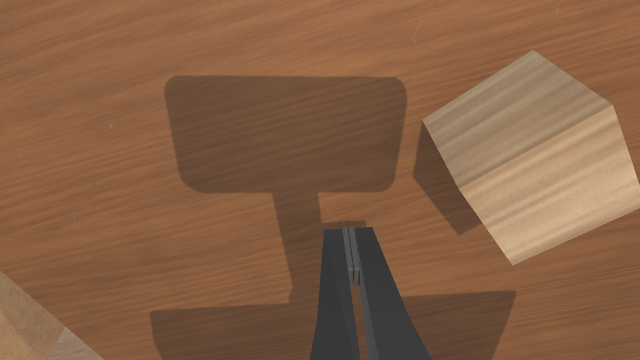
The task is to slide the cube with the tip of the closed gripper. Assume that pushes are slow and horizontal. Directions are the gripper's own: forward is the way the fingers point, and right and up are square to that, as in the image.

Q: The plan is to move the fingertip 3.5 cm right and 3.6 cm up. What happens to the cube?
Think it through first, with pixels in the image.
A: The push goes from [347, 235] to [465, 143].
In the image, it goes mostly right.
The center of mass is at [522, 158]. Projected to the push's height, it's at [511, 144].
The push's line passes above the center of mass.
Pushing right, above the center of mass, turns it clockwise.
Answer: It slides, and turns clockwise by about 30° (seen from above).
